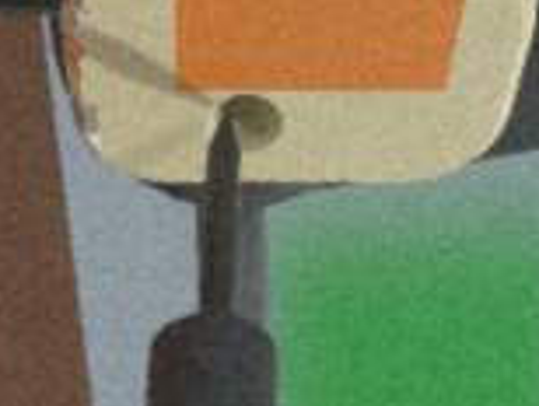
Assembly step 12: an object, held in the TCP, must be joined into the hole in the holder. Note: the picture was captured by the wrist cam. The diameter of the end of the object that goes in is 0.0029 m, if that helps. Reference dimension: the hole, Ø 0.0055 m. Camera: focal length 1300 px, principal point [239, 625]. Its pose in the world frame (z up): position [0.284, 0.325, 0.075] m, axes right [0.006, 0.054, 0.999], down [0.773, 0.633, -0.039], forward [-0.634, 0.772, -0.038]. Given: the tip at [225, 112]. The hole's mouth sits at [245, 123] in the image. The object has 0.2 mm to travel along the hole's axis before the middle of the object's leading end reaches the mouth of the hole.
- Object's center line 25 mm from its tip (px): [213, 351]
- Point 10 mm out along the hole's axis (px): [248, 213]
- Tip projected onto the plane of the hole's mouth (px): [225, 111]
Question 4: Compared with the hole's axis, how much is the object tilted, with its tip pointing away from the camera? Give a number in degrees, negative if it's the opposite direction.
0
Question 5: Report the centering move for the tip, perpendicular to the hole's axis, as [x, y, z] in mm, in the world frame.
[-0.4, 1.5, 1.6]
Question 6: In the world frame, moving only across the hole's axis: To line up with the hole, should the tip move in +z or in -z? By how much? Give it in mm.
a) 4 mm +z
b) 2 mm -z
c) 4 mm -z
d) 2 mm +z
d
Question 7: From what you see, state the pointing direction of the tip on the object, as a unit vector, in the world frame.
[-0.97, -0.25, 0.05]
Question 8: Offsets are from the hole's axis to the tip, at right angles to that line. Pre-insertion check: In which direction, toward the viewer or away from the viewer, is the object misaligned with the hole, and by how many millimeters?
Toward the viewer, 2 mm
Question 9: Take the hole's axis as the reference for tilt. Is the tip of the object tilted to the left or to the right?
The tip is tilted to the right.
